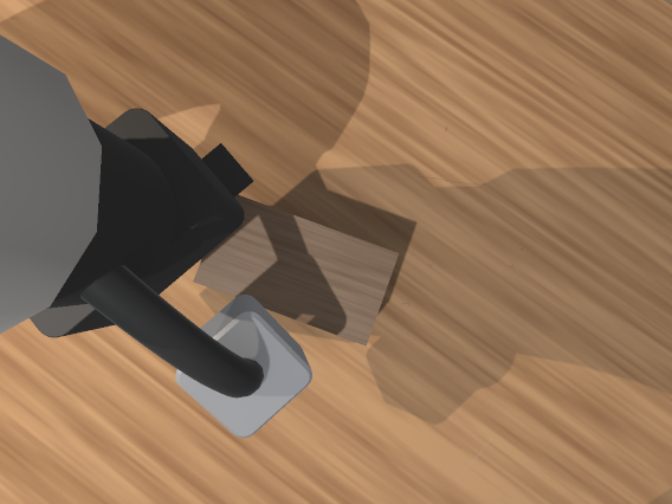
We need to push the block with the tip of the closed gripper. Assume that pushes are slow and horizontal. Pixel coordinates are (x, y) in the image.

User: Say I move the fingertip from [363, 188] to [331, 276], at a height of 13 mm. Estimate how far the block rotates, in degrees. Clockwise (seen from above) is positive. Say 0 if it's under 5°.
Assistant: 39
